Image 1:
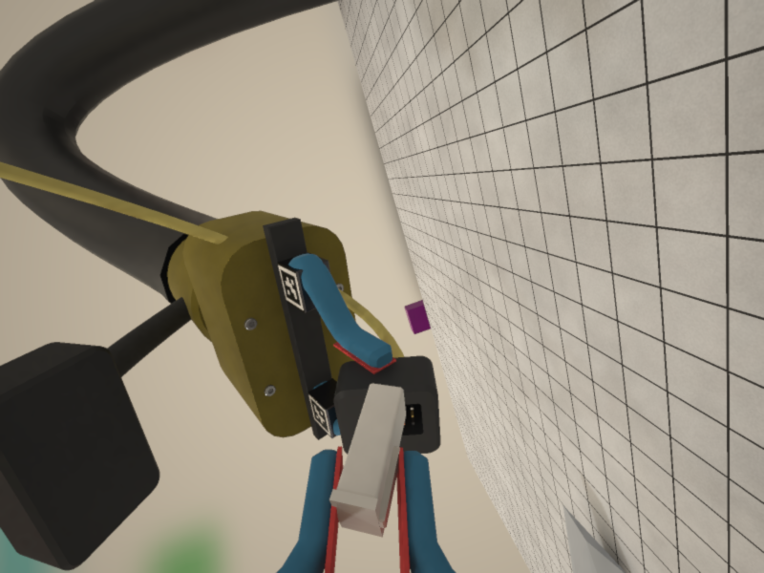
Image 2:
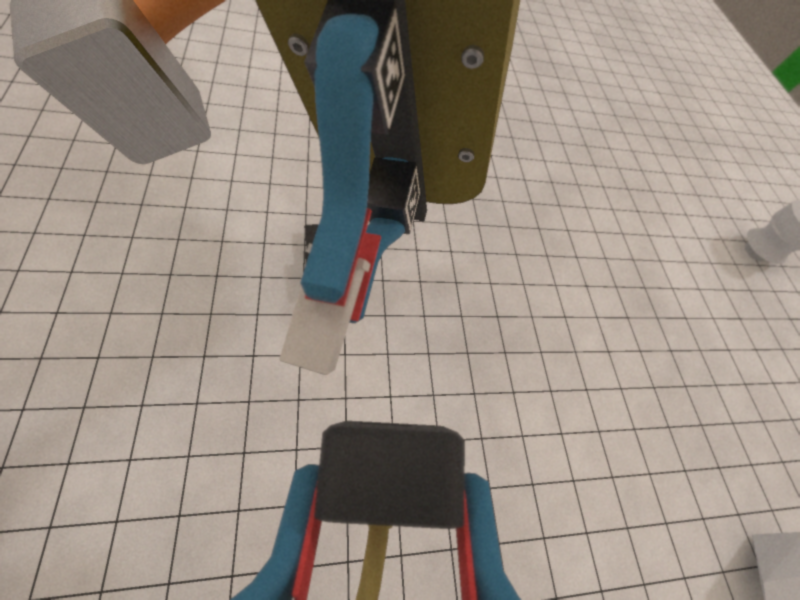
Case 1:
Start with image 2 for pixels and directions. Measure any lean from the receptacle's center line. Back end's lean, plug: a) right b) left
a
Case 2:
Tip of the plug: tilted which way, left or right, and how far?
12° to the left
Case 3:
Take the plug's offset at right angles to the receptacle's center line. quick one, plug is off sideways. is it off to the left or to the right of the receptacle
to the left
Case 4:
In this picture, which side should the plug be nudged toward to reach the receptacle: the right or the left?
It should be nudged toward the right.
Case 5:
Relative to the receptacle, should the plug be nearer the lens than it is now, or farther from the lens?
Farther
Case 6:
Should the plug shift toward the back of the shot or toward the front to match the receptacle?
Toward the back
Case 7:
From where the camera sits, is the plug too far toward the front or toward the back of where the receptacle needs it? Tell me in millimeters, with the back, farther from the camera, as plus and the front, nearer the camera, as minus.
-1.7 mm
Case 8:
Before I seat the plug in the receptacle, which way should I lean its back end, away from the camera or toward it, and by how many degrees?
Away from the camera, by 16 degrees.
